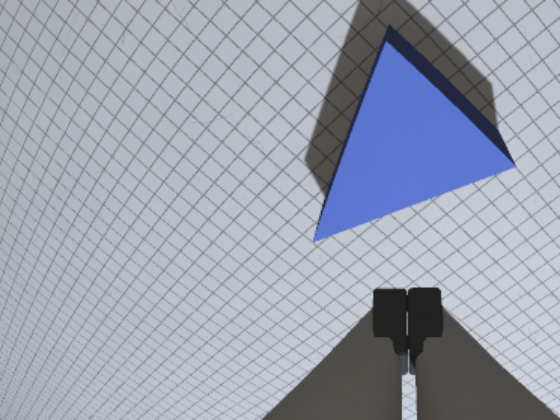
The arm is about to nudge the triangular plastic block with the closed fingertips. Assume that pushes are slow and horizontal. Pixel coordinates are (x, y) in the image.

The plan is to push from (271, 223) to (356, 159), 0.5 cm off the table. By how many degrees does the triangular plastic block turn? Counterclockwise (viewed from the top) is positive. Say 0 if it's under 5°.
10
